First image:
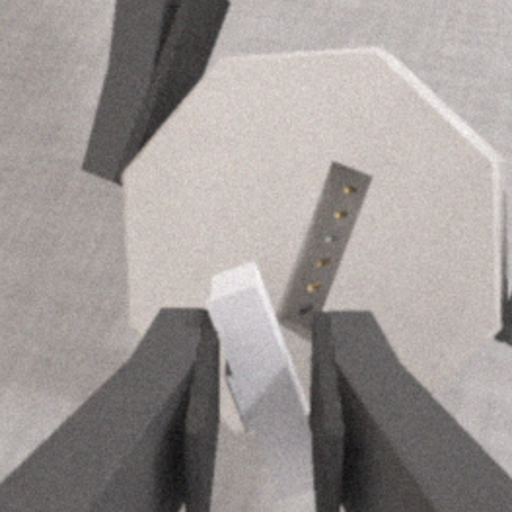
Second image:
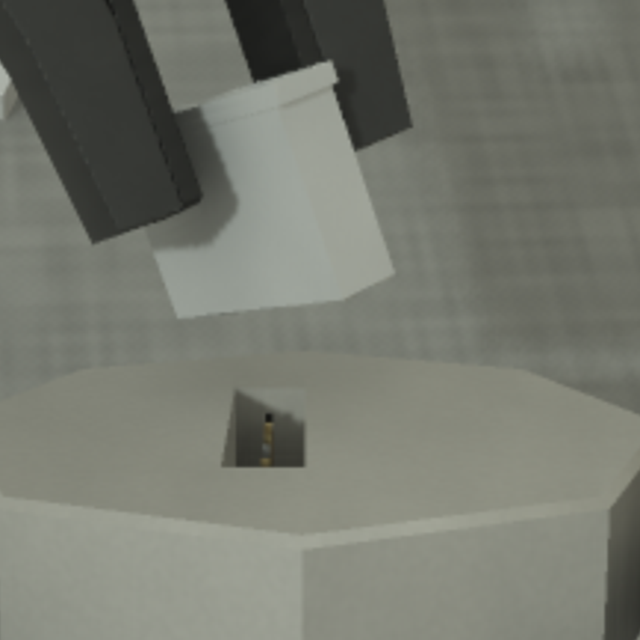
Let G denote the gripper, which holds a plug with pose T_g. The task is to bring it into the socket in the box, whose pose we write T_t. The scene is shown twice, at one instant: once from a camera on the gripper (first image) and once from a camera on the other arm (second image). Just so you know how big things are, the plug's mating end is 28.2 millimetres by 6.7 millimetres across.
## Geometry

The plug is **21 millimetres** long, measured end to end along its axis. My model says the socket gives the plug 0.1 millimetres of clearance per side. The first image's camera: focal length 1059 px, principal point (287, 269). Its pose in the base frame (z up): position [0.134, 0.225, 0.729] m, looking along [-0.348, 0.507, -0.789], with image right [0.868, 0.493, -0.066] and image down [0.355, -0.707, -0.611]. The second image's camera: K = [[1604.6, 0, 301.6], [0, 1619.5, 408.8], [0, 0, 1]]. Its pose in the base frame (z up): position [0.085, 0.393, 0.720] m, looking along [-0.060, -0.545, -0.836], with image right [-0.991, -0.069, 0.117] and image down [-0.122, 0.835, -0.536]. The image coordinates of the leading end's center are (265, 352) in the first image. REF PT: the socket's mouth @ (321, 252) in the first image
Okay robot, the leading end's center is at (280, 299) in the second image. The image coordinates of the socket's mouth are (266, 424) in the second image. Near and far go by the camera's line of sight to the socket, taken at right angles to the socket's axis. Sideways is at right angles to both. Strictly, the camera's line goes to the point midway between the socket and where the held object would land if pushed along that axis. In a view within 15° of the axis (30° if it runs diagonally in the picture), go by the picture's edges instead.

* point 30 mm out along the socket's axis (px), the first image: (266, 270)
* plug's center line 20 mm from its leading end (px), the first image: (268, 393)
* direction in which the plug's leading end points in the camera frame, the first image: [-0.04, -0.20, 0.98]
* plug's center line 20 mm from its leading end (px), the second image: (211, 105)
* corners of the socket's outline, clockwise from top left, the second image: (234, 389), (304, 389), (305, 467), (220, 467)
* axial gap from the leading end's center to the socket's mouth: 8.5 mm
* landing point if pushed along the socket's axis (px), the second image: (280, 384)
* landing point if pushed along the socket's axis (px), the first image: (280, 343)

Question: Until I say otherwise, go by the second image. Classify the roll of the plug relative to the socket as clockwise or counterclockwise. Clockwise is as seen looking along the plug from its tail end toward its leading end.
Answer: counterclockwise

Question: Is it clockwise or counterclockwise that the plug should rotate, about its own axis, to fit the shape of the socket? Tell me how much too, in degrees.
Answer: clockwise, 39.2°

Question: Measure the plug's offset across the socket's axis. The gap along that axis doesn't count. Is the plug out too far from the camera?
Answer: Yes

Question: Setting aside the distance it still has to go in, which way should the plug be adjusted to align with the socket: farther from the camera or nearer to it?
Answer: Nearer

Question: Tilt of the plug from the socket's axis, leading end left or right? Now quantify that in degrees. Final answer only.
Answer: right, 19.2°

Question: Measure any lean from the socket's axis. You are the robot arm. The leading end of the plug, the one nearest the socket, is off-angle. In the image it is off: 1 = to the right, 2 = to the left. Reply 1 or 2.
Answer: 1

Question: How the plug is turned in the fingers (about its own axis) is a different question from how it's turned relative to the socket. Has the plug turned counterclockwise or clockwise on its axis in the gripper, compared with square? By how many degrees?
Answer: counterclockwise, 20.6°

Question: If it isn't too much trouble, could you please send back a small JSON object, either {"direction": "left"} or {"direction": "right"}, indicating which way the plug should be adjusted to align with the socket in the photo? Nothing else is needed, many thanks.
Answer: {"direction": "left"}
